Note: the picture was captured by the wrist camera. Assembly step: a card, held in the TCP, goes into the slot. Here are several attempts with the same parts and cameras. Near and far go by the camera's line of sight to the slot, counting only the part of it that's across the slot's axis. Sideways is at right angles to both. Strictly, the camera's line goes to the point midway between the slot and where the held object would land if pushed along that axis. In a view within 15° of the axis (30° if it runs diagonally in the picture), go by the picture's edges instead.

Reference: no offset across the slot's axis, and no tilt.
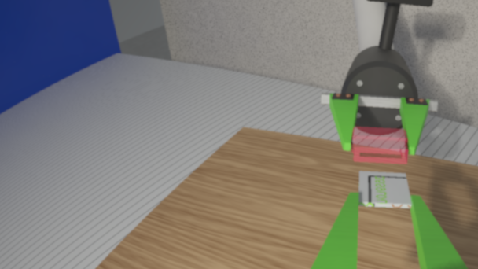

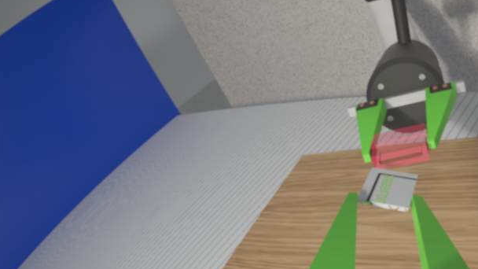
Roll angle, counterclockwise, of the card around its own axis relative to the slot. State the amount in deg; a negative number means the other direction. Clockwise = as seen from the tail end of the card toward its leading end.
-20

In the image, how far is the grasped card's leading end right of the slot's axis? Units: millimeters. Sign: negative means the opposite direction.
-3

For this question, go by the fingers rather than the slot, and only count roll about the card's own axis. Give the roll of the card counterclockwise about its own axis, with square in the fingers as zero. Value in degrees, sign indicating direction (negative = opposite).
0

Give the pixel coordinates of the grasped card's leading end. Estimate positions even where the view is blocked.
(394, 172)

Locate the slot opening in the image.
(400, 158)

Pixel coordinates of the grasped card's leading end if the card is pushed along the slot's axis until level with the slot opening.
(395, 160)

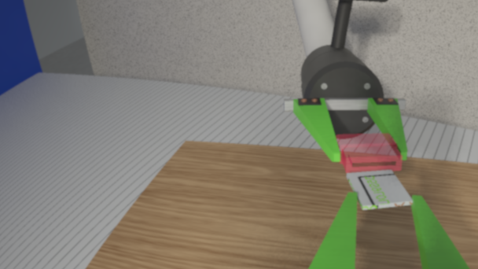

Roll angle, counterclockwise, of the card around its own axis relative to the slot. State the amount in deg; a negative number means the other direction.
1

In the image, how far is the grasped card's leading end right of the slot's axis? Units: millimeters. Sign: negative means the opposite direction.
-5

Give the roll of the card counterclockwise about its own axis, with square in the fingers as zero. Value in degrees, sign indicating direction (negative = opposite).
0

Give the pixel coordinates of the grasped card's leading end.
(369, 173)

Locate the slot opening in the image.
(374, 164)

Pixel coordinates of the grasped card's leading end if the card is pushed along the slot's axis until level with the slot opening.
(365, 165)

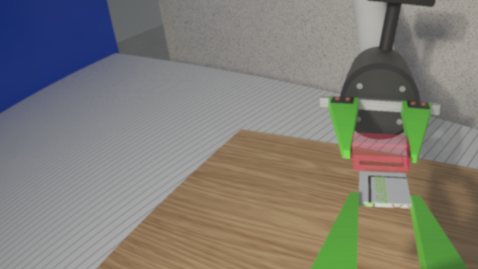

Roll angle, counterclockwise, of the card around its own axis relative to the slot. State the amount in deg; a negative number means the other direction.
0

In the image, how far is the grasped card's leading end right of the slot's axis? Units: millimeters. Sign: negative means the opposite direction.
0

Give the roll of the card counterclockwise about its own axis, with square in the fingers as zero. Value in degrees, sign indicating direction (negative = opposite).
0

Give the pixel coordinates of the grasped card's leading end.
(382, 173)

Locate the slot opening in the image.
(381, 163)

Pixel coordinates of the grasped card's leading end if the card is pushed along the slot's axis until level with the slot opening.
(381, 163)
